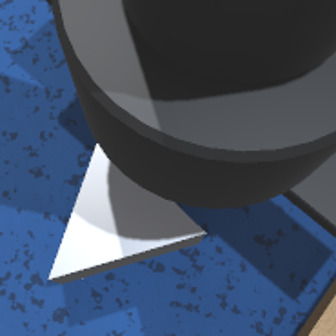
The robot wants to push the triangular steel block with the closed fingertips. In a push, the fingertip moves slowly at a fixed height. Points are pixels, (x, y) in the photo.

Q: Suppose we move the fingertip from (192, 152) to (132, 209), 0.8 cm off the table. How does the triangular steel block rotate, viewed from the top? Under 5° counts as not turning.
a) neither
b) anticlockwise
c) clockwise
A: a
